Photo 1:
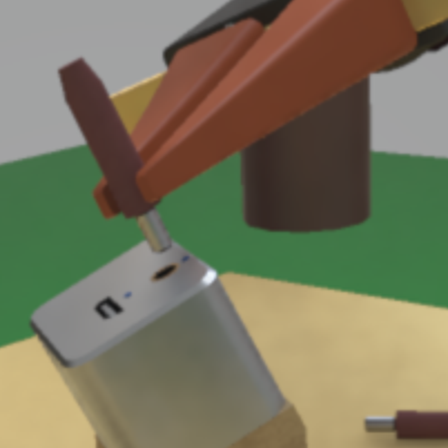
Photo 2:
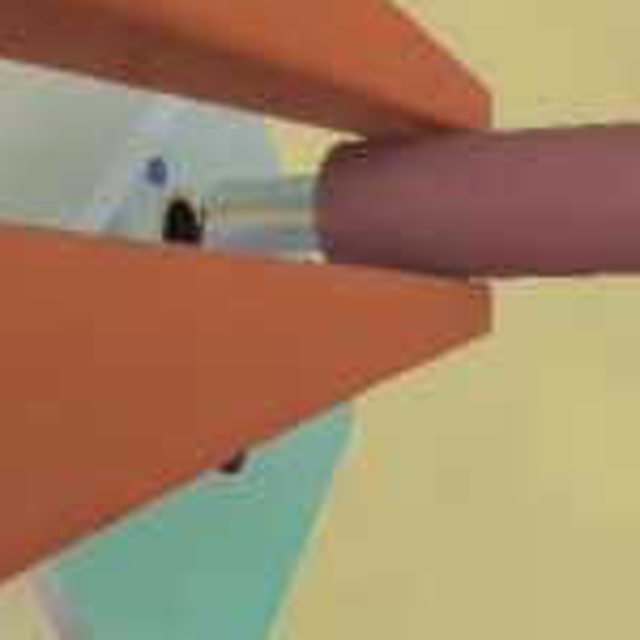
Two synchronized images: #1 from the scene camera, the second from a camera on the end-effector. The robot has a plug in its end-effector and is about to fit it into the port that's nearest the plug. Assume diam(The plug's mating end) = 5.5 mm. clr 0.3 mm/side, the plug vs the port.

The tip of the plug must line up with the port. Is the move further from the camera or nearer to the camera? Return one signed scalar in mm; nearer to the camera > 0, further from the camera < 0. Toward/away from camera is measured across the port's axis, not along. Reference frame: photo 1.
2.0

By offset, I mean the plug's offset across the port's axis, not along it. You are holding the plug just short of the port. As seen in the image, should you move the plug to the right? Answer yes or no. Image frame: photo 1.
No

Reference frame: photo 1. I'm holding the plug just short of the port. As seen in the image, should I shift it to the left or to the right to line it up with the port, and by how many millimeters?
To the left, 2.4 mm

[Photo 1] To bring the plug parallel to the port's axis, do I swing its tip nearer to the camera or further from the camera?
further

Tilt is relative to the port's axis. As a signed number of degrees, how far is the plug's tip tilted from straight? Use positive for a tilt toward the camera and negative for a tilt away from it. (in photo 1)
+8°

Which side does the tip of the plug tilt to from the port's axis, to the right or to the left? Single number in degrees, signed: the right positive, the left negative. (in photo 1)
-2
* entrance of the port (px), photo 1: (165, 272)
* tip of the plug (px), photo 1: (164, 249)
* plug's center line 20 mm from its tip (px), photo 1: (126, 175)
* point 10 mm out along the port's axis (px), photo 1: (145, 237)
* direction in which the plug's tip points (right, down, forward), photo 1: [0.45, 0.85, 0.28]
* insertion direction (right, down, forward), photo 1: [0.47, 0.78, 0.40]
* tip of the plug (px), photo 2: (216, 218)
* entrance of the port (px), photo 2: (181, 238)
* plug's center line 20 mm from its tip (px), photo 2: (467, 206)
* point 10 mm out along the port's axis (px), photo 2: (306, 230)
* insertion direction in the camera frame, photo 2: [-0.95, 0.03, 0.32]
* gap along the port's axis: 4.3 mm
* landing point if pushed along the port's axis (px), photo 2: (162, 222)
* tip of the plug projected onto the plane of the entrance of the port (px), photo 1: (172, 264)
